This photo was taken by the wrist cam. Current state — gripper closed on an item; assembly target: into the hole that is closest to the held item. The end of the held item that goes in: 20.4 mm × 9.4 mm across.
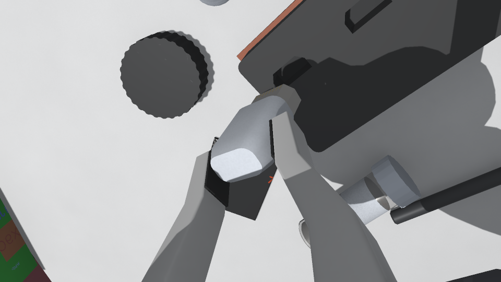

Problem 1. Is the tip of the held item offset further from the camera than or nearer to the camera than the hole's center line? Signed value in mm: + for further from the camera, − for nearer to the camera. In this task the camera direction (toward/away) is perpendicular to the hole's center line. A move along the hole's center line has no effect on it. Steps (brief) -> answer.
Leading end at (275,99), hole at (289,72)
Gap along the axis ≈ 34.0 mm
Pushed straight in, it lands at (284,73)
Its miss has a component of 2.3 px further from the camera
Scale that way ≈ 1.91 px/mm
Offset = 2.3 / 1.91 = 1.2 mm
Answer: 1.2

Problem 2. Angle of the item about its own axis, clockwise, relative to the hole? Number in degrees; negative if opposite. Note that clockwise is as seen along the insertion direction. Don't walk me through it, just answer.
12

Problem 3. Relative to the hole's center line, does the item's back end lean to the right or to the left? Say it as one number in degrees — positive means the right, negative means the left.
-6

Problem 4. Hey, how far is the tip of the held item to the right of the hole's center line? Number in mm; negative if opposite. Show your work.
Leading end at (275,99), hole at (289,72)
Gap along the axis ≈ 34.0 mm
Pushed straight in, it lands at (284,73)
Its miss has a component of 4.5 px to the left
Scale that way ≈ 1.98 px/mm
Offset = 4.5 / 1.98 = 2.3 mm
Answer: -2.3

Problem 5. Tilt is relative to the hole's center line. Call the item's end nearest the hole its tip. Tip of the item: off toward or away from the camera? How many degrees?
Toward, 9°

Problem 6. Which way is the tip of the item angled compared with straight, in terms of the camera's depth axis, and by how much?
Toward the camera, 9°

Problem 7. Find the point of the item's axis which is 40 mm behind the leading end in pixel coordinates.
(241,155)

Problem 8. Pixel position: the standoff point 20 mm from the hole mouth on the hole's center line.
(285,86)

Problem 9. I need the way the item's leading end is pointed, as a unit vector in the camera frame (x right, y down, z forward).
[0.34, -0.57, 0.74]

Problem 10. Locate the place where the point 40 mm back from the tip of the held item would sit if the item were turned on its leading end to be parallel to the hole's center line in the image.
(258,145)
